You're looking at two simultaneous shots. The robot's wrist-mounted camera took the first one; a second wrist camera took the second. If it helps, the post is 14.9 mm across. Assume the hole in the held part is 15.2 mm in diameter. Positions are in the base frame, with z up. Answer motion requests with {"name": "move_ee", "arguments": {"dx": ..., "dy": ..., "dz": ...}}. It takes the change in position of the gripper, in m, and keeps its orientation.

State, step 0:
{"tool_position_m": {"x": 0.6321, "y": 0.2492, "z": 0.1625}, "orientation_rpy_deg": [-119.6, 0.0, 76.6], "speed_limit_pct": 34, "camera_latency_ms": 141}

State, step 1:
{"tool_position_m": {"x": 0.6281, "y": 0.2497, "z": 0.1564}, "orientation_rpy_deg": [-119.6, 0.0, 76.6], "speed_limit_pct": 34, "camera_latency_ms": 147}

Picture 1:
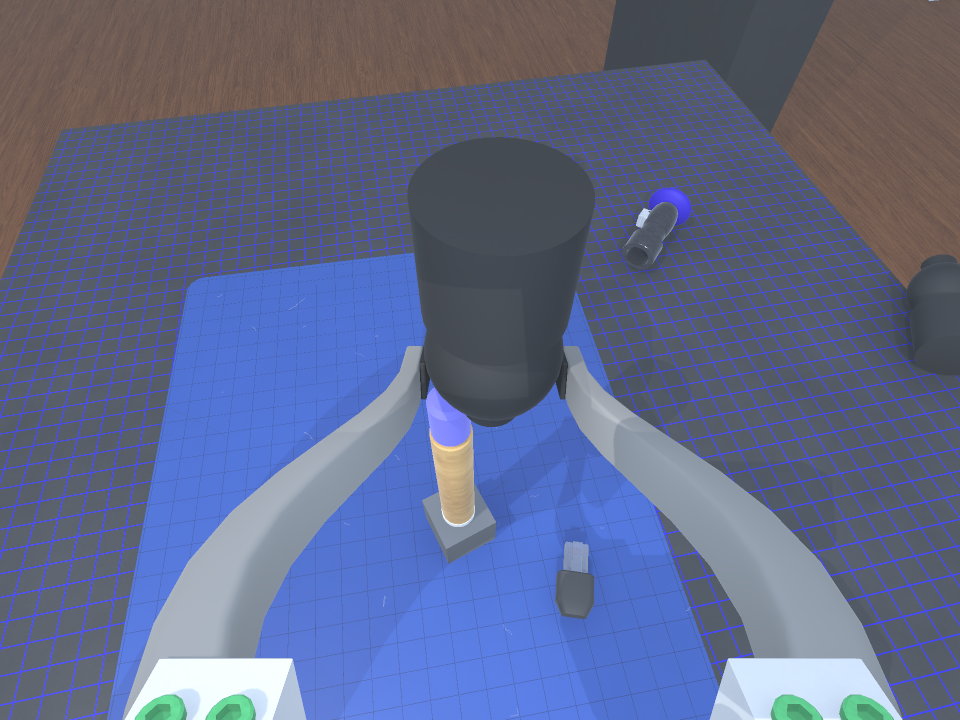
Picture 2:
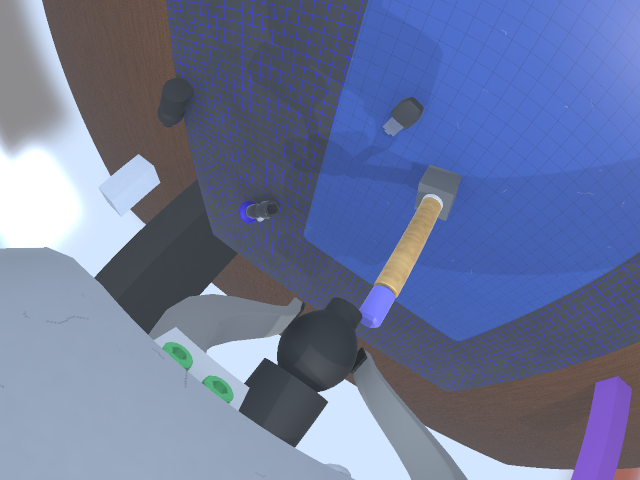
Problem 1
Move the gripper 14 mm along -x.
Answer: {"name": "move_ee", "arguments": {"dx": -0.0140, "dy": 0.0000, "dz": 0.0000}}
